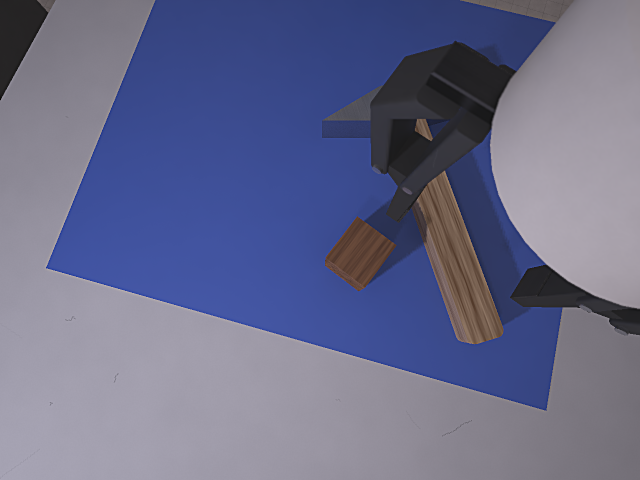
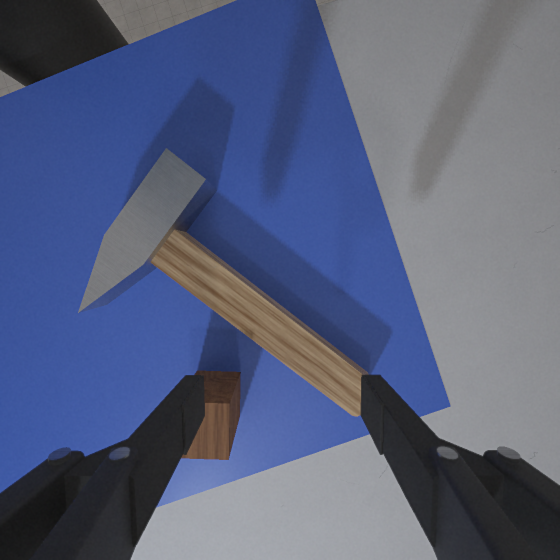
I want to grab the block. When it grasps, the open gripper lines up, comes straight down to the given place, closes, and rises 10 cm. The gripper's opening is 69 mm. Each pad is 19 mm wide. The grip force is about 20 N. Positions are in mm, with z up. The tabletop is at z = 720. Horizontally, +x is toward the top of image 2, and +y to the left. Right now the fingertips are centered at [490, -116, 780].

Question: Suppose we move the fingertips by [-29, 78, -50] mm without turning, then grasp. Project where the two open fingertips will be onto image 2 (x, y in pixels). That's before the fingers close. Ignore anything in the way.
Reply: [103, 400] and [213, 399]

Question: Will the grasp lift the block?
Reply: No
